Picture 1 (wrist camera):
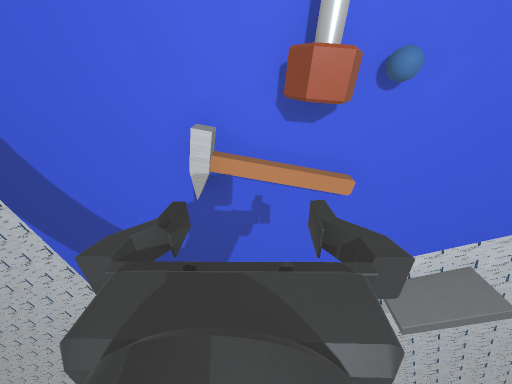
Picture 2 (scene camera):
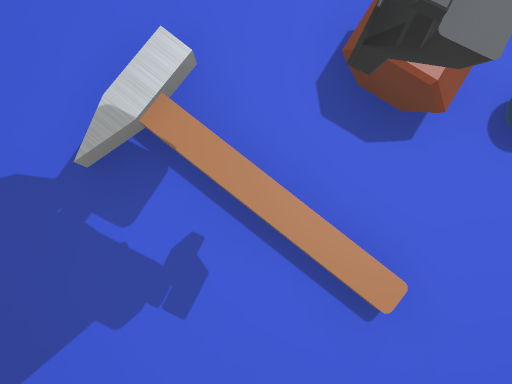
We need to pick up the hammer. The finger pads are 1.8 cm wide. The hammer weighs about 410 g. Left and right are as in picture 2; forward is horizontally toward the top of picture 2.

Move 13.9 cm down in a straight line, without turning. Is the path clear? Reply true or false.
true
